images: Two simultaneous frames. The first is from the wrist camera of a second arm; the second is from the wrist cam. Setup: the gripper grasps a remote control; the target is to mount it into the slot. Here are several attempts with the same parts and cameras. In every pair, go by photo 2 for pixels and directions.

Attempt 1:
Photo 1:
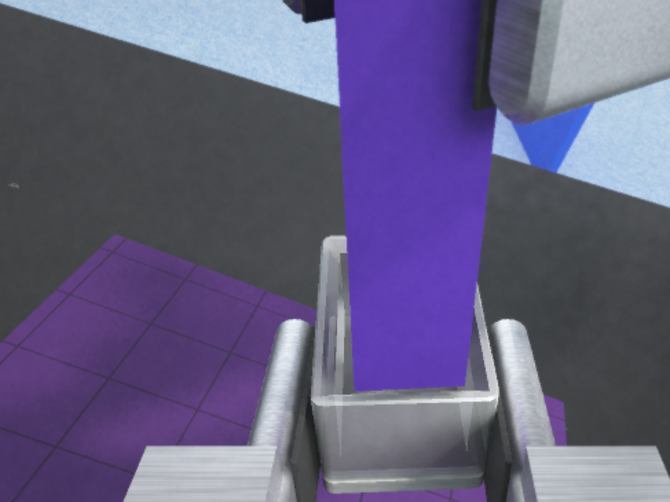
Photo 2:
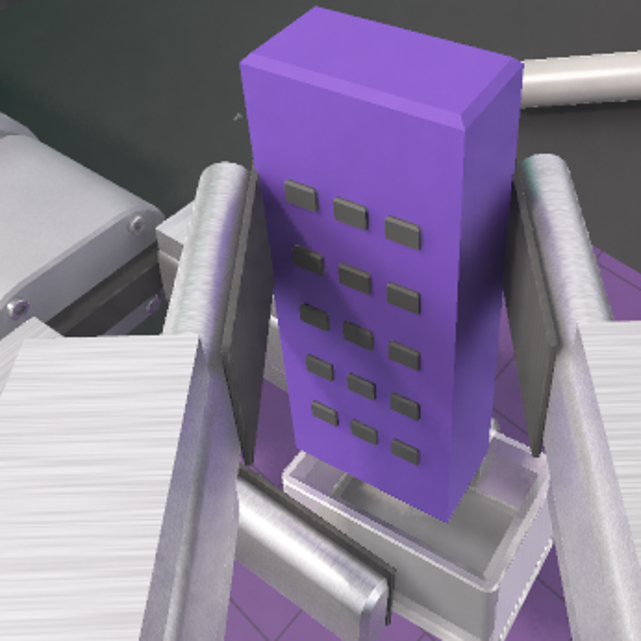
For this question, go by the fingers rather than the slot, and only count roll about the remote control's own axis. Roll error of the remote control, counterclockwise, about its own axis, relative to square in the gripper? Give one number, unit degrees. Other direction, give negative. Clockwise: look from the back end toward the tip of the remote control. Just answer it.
-31
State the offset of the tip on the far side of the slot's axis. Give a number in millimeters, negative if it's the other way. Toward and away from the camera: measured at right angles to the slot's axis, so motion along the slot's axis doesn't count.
3

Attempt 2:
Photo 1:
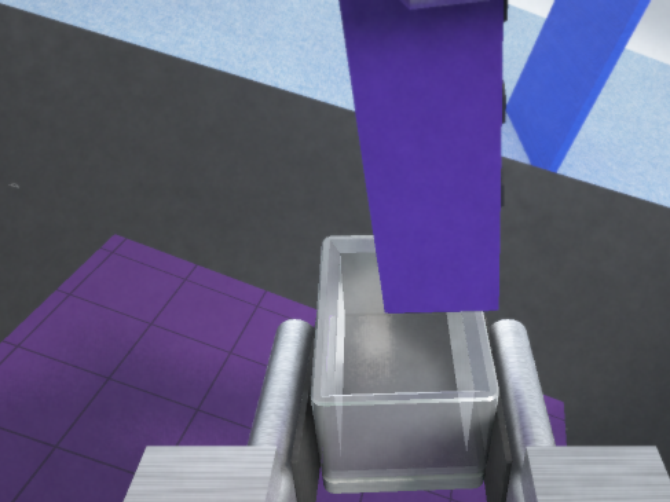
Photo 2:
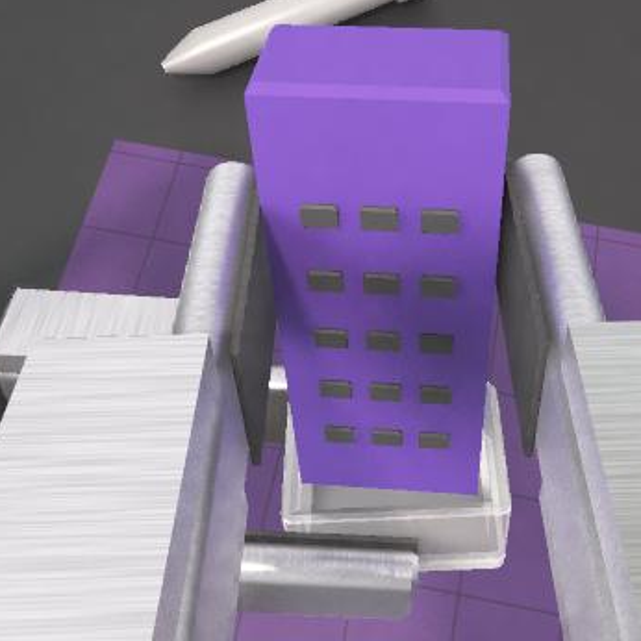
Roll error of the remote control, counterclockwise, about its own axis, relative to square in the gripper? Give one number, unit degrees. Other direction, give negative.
-6
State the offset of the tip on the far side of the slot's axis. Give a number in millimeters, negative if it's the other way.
-7

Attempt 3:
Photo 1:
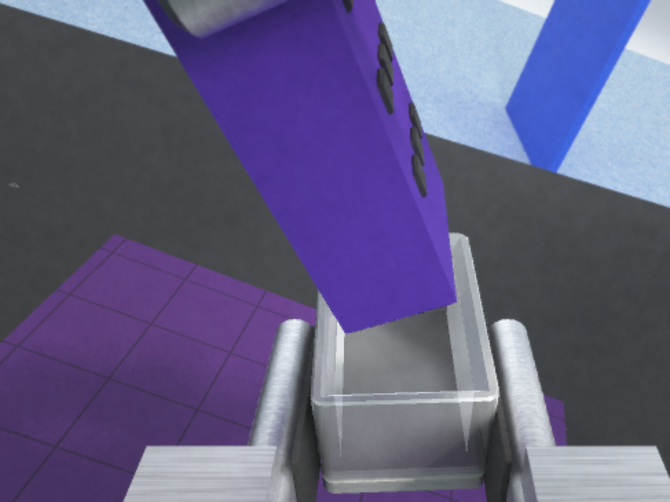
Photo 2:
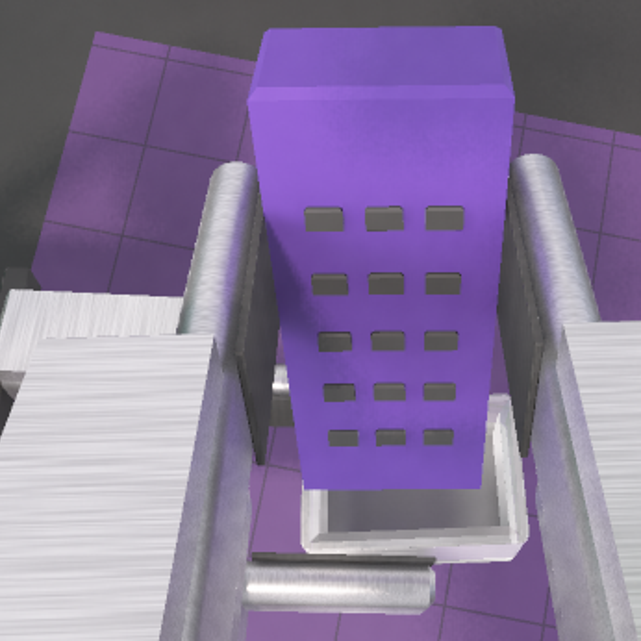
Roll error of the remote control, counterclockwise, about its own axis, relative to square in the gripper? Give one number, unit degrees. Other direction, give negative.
-2
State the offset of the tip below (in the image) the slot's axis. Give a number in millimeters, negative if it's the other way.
0

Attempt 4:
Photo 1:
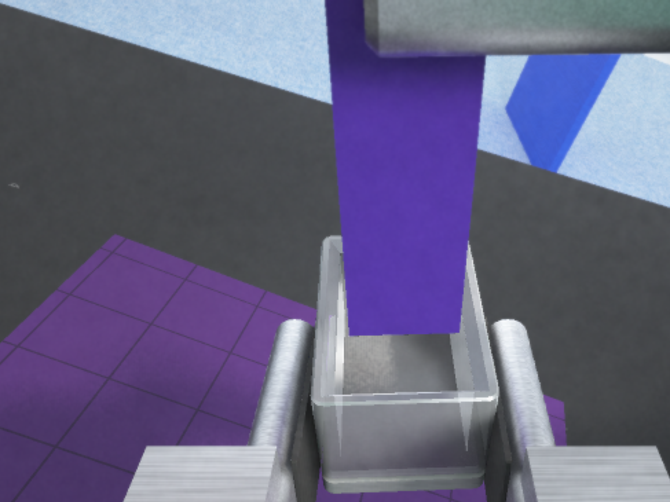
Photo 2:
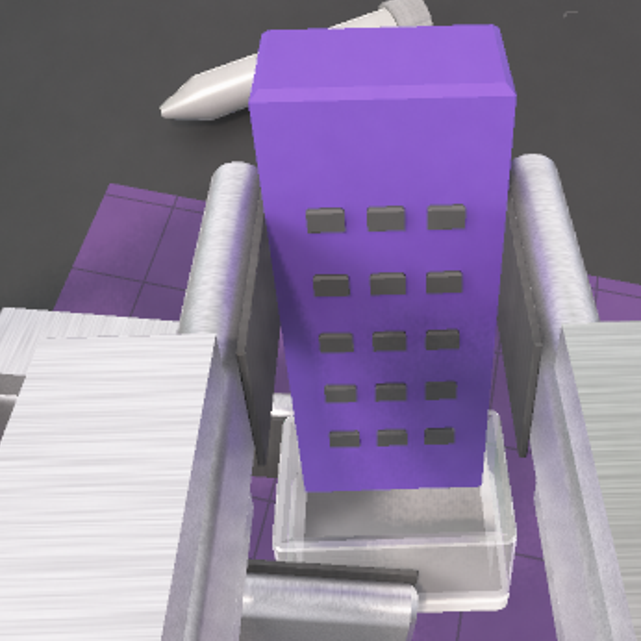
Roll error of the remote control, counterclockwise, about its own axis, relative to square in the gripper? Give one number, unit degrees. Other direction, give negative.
0
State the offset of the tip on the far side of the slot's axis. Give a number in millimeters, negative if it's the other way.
0

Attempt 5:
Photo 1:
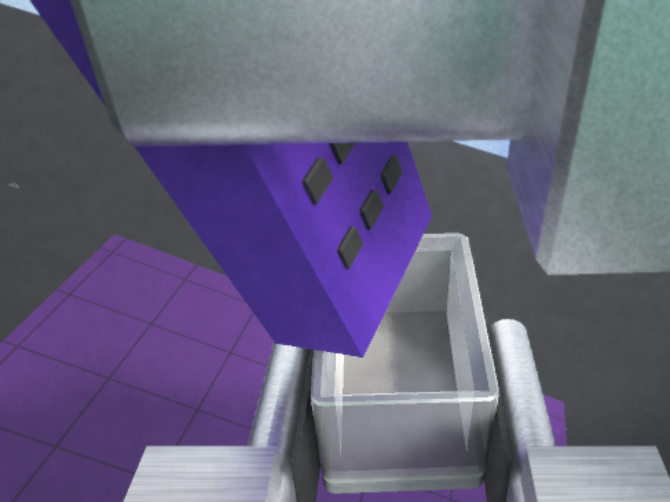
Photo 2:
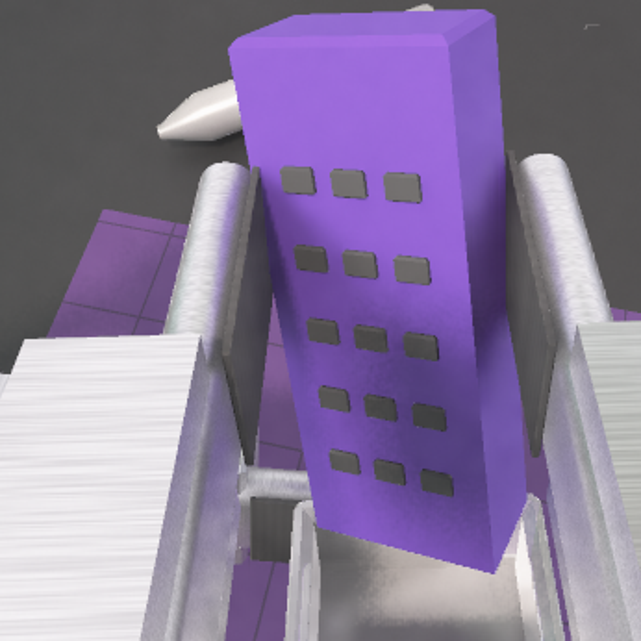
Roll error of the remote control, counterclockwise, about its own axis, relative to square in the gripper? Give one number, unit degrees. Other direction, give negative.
-26
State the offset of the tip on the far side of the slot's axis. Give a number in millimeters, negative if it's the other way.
7
